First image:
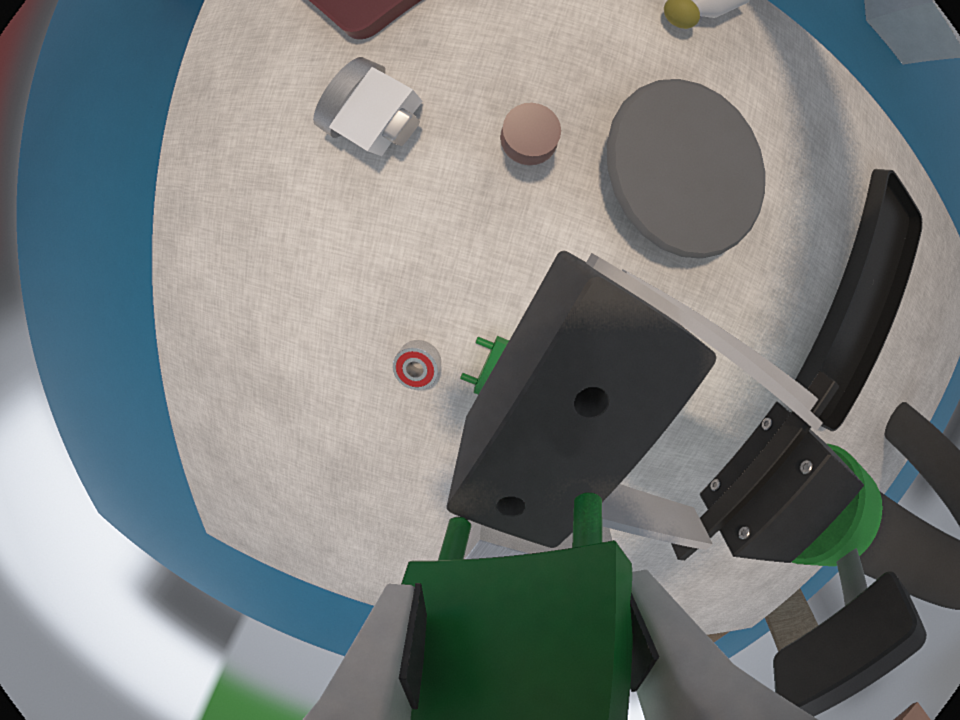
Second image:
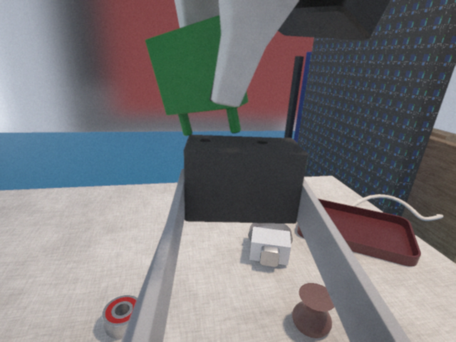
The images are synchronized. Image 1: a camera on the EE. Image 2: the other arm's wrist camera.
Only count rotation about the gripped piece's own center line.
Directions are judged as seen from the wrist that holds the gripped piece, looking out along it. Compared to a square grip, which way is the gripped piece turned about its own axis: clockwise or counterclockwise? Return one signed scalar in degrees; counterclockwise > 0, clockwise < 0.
+33
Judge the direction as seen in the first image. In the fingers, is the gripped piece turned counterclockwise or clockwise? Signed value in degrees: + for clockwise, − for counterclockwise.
-33
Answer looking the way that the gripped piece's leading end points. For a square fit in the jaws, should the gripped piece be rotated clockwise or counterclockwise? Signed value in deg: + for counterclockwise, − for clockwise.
-33
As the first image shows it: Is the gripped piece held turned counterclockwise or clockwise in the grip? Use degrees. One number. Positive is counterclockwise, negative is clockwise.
+33
